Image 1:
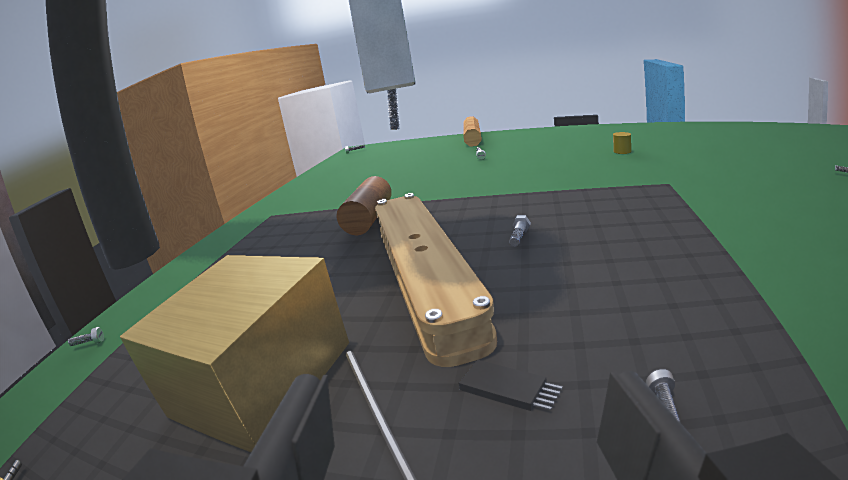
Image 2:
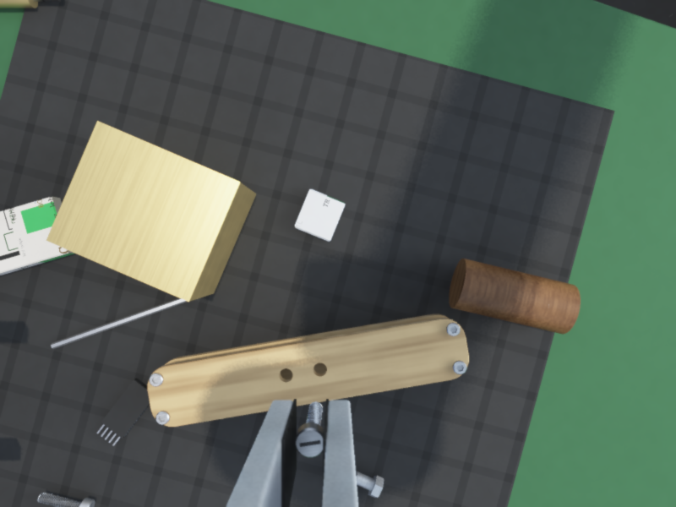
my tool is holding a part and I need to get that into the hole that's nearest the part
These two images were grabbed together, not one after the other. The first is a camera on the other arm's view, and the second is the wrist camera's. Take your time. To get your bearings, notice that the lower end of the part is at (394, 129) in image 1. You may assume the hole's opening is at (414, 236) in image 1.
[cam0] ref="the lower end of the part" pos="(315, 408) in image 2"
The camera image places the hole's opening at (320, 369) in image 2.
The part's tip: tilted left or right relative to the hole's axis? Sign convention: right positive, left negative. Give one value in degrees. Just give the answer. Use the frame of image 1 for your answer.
-6
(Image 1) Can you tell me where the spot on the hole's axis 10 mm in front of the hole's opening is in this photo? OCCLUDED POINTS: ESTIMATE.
(411, 218)
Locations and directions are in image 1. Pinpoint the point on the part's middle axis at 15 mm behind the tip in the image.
(392, 98)
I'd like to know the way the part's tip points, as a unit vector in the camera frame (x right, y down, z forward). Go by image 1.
[0.06, 0.90, 0.42]
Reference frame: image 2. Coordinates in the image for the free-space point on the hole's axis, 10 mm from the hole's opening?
(319, 374)
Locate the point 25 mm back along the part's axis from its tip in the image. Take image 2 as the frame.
(310, 441)
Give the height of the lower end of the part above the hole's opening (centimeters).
5.66 cm
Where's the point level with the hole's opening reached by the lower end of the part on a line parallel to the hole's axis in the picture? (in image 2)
(321, 370)
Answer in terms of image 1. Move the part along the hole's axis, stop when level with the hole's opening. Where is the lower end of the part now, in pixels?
(414, 236)
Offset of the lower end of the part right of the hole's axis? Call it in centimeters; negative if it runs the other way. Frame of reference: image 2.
0.05
